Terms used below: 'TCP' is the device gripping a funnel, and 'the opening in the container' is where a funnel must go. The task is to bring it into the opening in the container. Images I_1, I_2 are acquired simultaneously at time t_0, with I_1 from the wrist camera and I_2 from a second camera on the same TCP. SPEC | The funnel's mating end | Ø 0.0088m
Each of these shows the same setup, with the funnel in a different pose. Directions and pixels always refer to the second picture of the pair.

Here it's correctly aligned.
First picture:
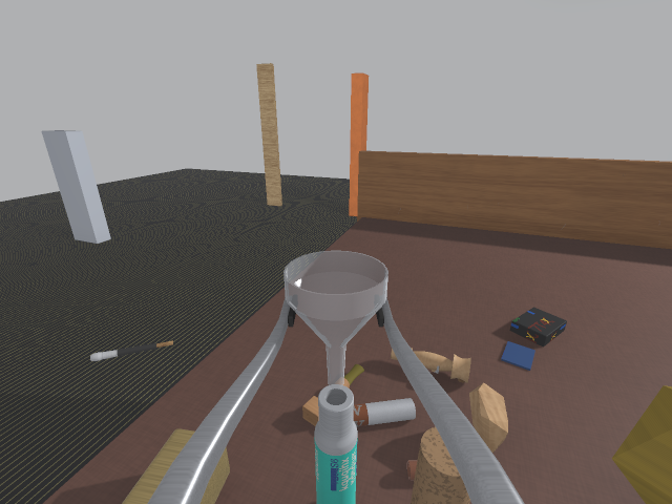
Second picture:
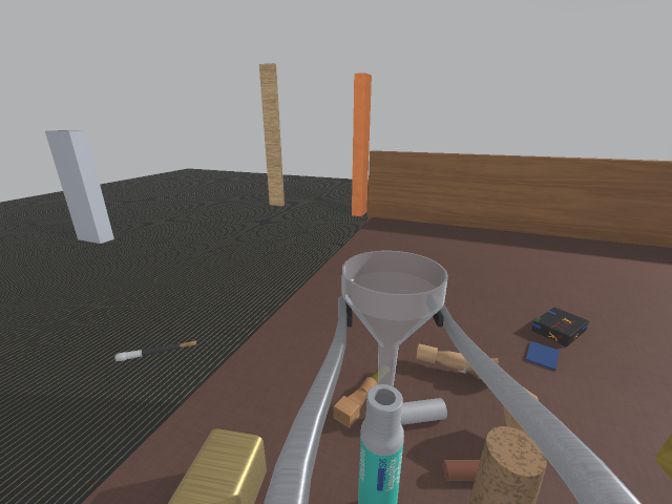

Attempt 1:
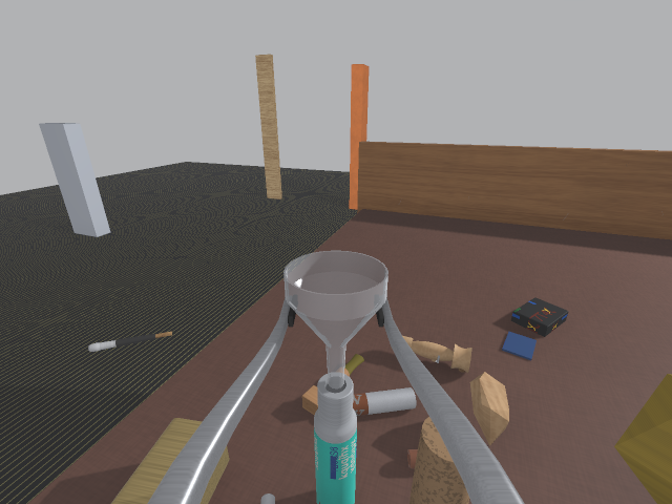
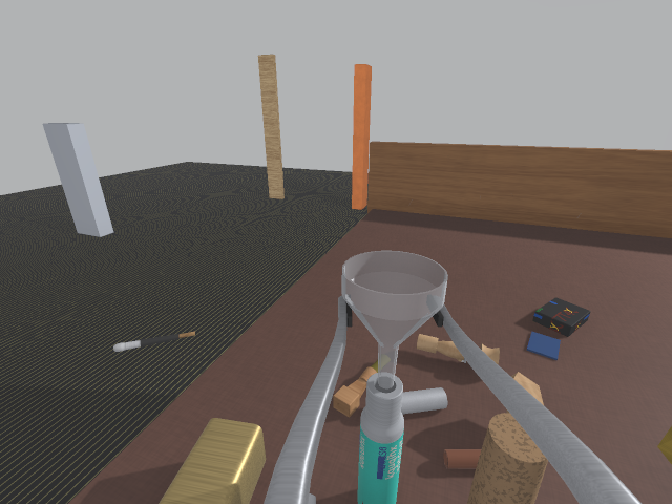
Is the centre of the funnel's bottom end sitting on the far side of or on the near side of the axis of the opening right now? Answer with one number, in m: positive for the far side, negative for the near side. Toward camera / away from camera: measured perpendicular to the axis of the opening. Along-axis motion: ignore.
0.000

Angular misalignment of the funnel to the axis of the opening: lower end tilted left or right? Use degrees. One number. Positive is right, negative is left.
0

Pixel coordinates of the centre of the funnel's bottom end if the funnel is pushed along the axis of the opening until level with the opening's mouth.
(385, 384)

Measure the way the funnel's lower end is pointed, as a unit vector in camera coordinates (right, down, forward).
[0.00, 0.93, 0.37]

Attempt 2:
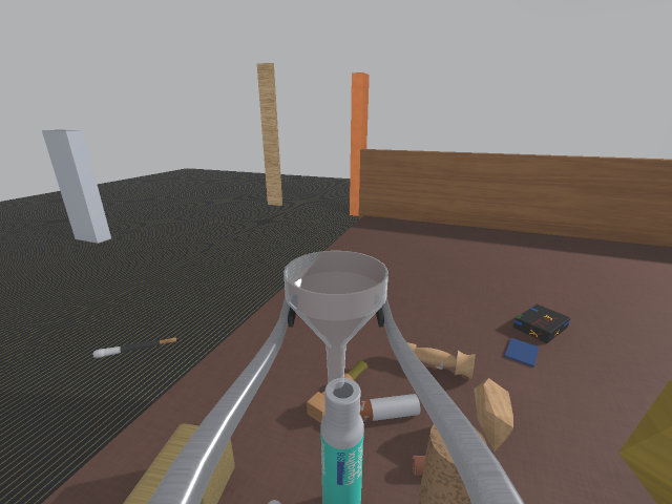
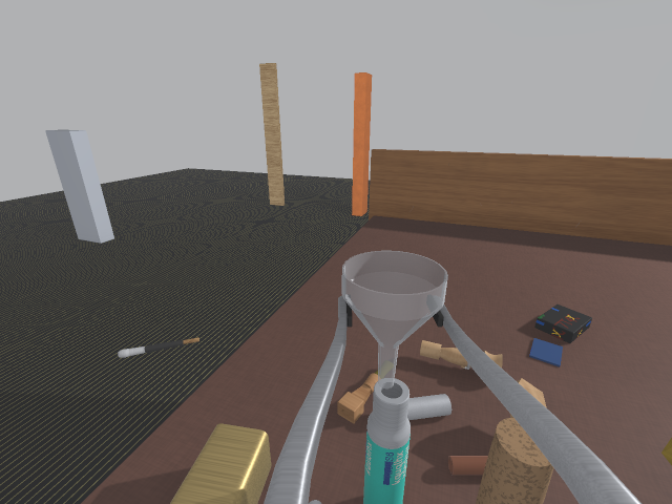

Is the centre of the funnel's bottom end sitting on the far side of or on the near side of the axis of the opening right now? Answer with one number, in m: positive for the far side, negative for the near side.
-0.001

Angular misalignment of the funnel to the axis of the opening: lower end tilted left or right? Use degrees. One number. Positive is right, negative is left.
0

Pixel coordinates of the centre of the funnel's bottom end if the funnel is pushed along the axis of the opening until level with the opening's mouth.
(385, 391)

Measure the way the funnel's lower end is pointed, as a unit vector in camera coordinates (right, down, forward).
[0.00, 0.93, 0.37]

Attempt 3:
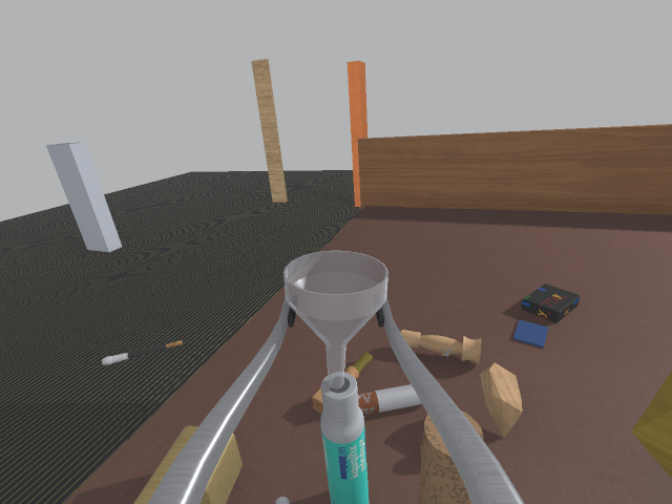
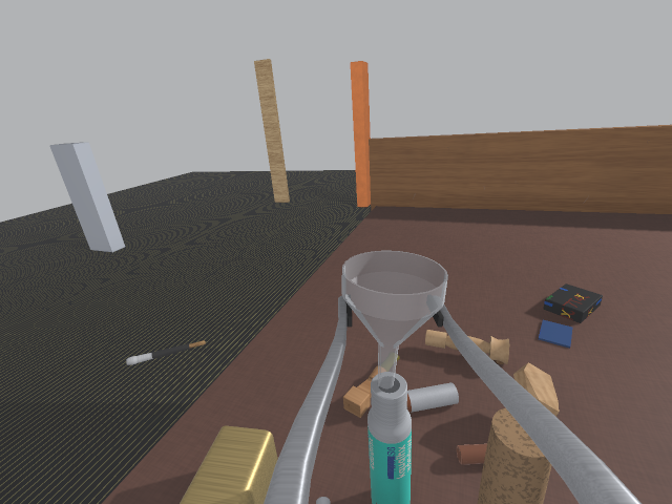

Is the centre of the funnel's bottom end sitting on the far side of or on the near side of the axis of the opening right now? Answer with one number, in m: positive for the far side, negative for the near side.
0.000

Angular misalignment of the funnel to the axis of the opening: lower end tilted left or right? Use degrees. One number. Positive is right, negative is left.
-4

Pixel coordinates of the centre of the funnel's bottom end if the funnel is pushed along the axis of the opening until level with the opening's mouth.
(385, 383)

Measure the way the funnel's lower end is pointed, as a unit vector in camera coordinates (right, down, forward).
[0.00, 0.93, 0.37]

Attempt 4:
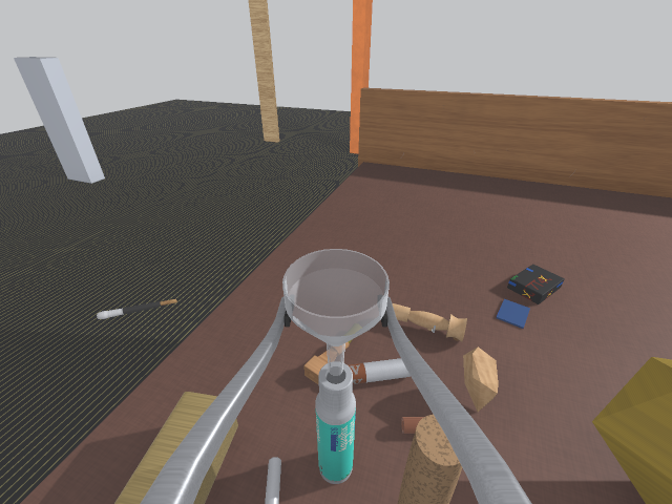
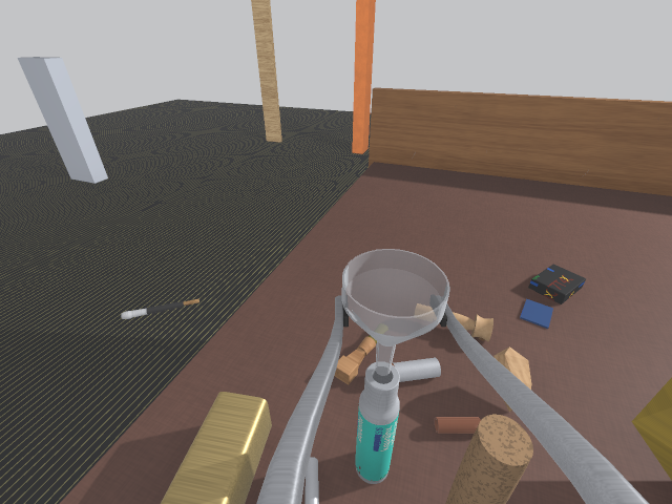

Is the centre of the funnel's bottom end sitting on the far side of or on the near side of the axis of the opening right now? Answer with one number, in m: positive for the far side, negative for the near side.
0.001

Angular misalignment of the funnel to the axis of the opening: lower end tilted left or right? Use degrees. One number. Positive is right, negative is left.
-1

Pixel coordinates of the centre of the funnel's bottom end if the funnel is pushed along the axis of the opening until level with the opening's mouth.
(382, 372)

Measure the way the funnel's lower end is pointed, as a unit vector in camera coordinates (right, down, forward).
[0.00, 0.81, 0.58]

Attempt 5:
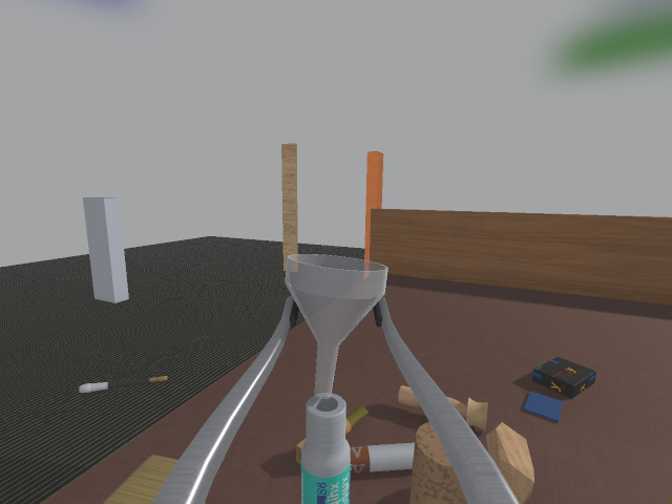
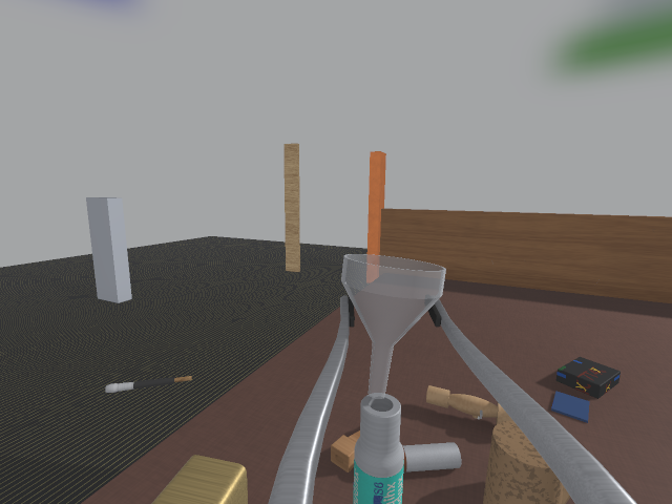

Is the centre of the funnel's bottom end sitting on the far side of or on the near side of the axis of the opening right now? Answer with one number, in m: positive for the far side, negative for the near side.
0.003

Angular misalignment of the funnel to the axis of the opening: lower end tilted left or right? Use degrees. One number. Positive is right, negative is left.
-5

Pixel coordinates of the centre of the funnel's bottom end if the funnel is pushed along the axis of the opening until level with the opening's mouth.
(376, 399)

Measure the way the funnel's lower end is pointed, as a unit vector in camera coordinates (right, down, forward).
[-0.11, 0.99, 0.10]
